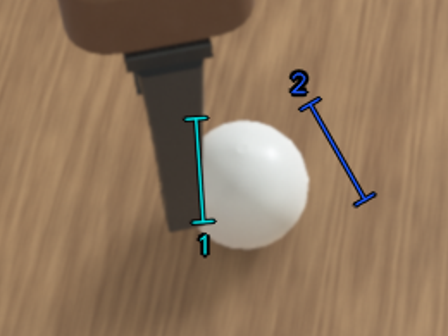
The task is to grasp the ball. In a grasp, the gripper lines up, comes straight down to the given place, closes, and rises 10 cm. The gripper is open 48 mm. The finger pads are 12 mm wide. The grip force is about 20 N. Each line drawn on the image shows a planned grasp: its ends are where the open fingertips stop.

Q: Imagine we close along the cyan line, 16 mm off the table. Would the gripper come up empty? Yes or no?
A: Yes
